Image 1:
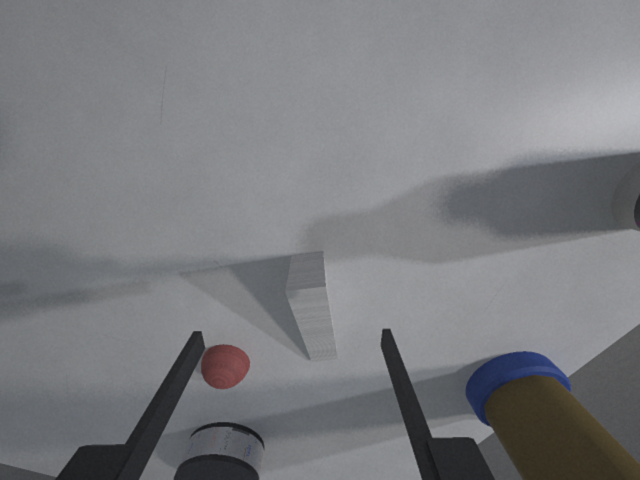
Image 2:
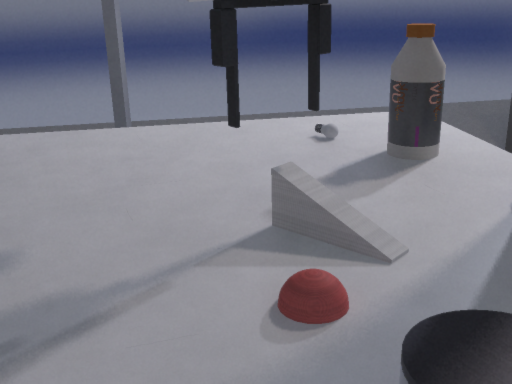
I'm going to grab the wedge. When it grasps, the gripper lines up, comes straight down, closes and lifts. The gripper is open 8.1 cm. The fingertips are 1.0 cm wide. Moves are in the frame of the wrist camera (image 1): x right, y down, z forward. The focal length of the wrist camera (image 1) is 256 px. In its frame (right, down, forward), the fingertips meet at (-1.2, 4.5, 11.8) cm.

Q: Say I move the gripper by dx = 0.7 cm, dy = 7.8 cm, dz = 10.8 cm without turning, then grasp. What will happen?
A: The fingers miss it, and close on air.
